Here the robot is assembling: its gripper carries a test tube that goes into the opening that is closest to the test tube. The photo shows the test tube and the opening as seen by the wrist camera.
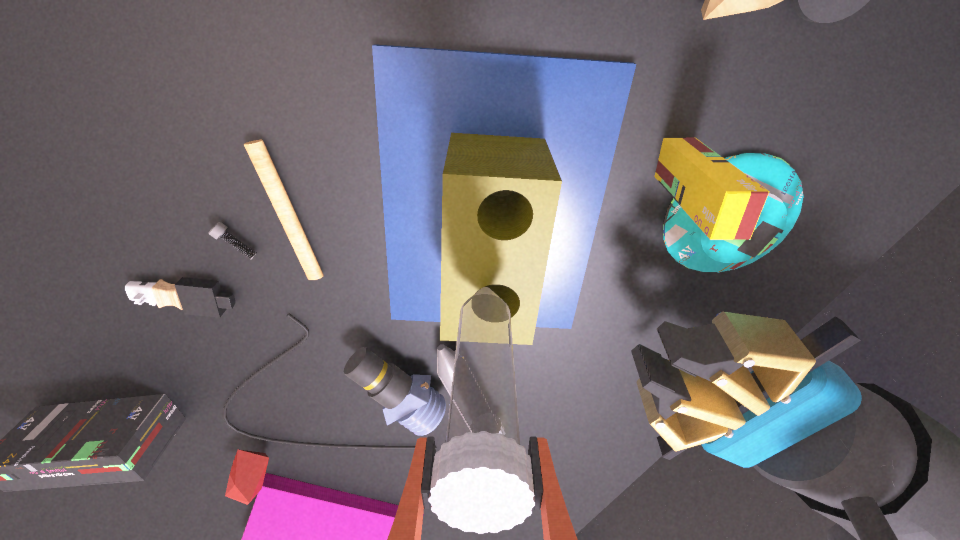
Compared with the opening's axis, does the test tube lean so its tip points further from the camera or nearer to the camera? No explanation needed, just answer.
further
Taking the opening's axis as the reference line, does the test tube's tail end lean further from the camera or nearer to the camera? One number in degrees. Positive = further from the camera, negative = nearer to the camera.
-6
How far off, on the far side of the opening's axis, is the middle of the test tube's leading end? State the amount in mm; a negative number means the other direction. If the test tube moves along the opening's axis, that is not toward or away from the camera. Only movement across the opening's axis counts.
-8.5
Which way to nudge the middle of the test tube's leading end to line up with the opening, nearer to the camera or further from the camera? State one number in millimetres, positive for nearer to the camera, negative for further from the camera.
-8.5
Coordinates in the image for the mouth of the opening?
(495,304)
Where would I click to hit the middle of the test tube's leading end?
(485,291)
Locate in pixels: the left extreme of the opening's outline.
(471,304)
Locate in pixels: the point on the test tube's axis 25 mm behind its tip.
(484,323)
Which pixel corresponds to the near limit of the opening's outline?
(495,284)
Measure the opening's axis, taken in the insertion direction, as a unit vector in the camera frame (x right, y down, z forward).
[0.01, -0.56, 0.83]
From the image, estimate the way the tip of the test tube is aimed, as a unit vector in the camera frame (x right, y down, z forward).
[0.02, -0.47, 0.88]
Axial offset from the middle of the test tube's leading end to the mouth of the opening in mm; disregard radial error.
1.4 mm
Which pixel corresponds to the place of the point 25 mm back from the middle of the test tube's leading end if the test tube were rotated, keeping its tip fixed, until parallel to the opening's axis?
(485,328)
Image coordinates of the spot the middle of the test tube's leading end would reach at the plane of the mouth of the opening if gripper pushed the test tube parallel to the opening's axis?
(485,290)
